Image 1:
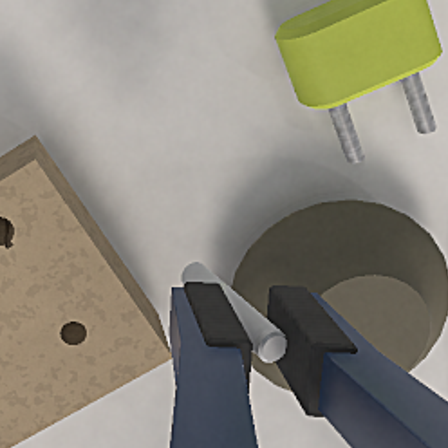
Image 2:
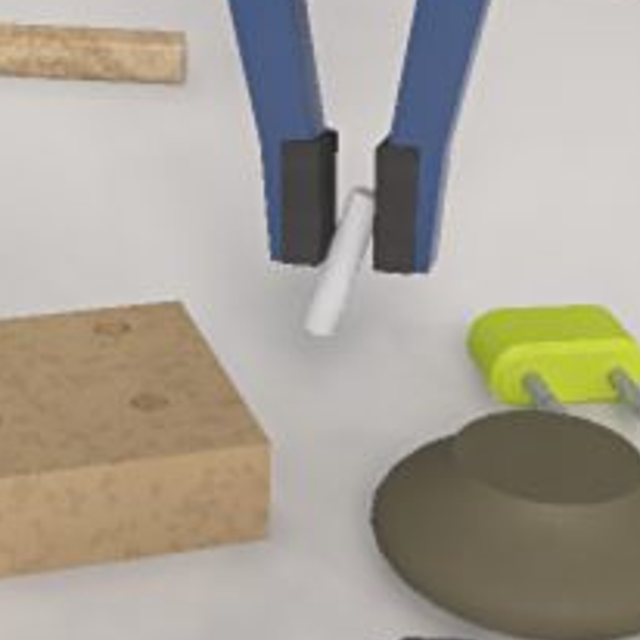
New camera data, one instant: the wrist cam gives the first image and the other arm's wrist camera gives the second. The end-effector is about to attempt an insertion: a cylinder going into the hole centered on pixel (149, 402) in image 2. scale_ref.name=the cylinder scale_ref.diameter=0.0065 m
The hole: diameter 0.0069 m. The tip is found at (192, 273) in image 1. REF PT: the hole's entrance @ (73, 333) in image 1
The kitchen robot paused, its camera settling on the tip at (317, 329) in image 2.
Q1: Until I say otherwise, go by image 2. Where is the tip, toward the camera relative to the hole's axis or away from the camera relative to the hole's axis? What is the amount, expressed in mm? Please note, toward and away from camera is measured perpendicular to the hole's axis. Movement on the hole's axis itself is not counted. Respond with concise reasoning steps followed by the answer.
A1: Image 2: tip at (317, 329), hole at (149, 402)
Image 1: tip at (192, 273), hole at (73, 333)
Let g be the gap along the axis, d the offset away from image 2's camera, and s the offset to the right in image 2
s ≈ 32.2 mm
In image 2 it looks 14.0 mm out along the axis: 0.88 g + 0.47 d - 0.03 s = 14.0
In image 1 it looks -10.8 mm out along the axis: 0.56 g - 0.81 d - 0.15 s = -10.8
Solving: g = 9.5 mm, d = 14.0 mm
Answer: away, 14.0 mm
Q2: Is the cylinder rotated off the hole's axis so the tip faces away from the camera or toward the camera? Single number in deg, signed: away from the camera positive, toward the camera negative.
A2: 4
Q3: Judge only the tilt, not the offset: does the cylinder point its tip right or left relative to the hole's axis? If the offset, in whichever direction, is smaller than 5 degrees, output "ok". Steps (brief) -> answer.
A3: Tip at (317, 329)
30 mm back along its center line: (367, 194)
If it were straight, that would be at (323, 184)
The difference has a component of 44.2 px right
At about 5.36 px/mm, that's 44.2 / 5.36 = 8.2 mm
Its tail end leans asin(8.2 / 30) = 16° that way, so its tip points left
Answer: left
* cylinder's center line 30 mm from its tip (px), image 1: (273, 347)
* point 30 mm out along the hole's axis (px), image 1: (81, 417)
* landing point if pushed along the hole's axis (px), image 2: (315, 373)
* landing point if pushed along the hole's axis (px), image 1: (183, 254)
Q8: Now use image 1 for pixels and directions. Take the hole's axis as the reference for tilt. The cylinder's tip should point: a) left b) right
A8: b
